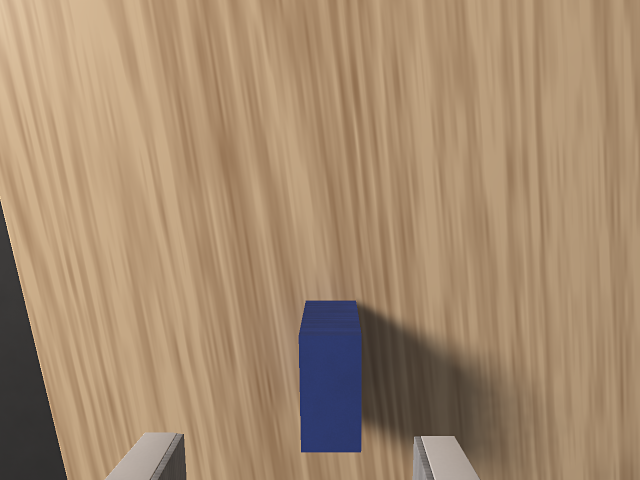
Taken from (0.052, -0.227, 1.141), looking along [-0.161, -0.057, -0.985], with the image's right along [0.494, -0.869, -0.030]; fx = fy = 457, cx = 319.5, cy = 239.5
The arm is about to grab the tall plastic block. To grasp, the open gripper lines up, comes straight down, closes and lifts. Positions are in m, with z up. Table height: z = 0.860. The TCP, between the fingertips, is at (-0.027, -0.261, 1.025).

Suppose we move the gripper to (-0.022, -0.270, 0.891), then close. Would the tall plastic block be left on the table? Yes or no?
No
